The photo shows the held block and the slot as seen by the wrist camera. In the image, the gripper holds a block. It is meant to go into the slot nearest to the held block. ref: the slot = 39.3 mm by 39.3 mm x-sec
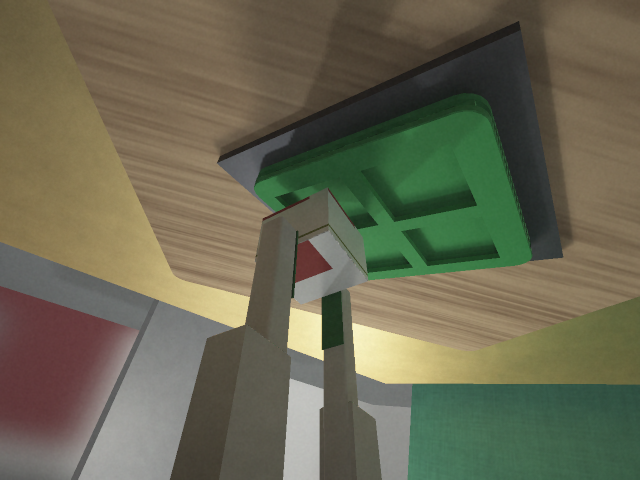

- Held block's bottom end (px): [314, 227]
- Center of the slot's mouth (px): [327, 211]
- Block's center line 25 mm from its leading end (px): [313, 264]
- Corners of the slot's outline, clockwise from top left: [274, 197], [339, 177], [378, 225], [317, 237]
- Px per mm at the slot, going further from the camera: 1.1
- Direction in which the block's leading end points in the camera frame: [0.00, -0.70, 0.71]
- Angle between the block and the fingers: 0°
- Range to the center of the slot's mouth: 17.8 cm
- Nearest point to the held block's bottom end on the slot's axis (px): [323, 226]
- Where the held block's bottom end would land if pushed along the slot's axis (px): [317, 213]
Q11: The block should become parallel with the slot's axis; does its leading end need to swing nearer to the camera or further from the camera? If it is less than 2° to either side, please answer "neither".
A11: Nearer
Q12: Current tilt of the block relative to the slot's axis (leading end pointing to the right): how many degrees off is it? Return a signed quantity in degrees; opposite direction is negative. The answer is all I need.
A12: -8
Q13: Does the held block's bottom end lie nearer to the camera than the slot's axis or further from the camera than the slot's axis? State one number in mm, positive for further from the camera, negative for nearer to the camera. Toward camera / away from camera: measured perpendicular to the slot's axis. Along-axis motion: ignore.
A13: 3.8
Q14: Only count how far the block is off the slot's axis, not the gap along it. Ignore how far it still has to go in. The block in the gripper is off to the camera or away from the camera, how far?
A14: Away from the camera, 3.8 mm.
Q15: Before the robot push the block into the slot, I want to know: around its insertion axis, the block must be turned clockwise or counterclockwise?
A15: Counterclockwise
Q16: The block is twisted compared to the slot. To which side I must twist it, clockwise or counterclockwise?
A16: Counterclockwise
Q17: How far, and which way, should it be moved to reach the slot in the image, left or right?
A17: 4.6 mm right
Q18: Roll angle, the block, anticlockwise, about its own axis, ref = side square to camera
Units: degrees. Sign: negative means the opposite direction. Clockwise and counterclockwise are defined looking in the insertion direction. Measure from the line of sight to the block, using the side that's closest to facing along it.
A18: 32
